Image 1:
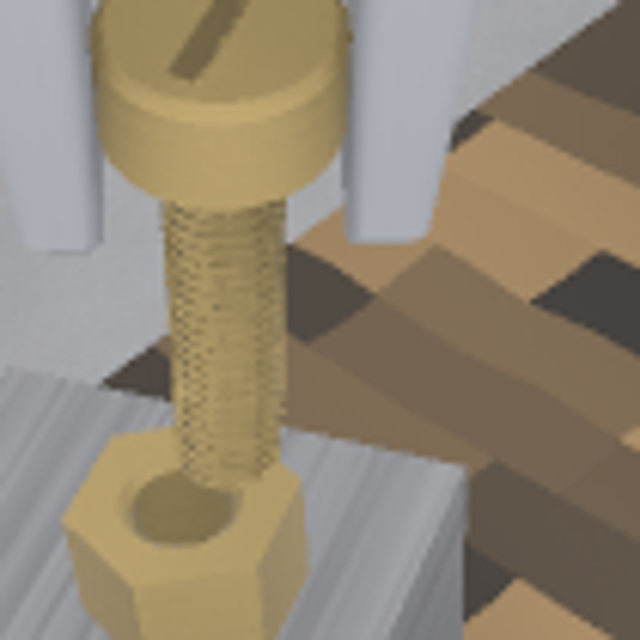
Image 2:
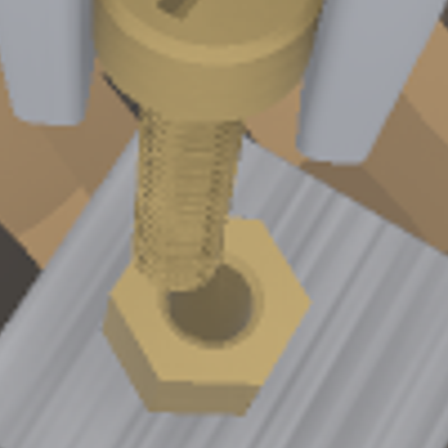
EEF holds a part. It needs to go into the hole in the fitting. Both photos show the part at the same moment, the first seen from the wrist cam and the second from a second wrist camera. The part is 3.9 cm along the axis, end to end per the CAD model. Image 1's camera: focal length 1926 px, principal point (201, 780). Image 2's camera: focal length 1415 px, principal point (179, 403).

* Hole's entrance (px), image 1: (181, 499)
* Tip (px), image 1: (228, 450)
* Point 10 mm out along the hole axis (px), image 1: (166, 404)
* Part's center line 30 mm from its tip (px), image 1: (222, 138)
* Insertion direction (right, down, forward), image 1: [0.10, 0.58, 0.81]
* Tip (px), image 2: (176, 254)
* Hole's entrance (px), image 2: (211, 298)
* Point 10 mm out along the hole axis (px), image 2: (228, 258)
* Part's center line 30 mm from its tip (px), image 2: (201, 44)
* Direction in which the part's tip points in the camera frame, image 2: [-0.06, 0.39, 0.92]
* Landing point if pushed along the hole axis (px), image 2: (168, 279)
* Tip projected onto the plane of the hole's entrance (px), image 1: (235, 506)
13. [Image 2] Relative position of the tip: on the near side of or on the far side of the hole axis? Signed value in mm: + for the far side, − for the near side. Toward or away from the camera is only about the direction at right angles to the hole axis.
+0.3
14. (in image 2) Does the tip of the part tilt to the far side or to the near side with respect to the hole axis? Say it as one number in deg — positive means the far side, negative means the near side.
-5
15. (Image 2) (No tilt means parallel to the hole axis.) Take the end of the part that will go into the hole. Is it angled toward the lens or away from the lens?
Toward the lens
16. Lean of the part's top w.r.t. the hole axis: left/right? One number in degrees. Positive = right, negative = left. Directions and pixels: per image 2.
-6
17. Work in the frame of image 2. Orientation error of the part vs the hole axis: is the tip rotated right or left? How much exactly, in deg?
Right, 6 deg
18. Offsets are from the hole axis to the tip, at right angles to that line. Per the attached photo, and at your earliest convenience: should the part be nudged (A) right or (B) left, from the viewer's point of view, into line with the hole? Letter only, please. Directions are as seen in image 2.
A
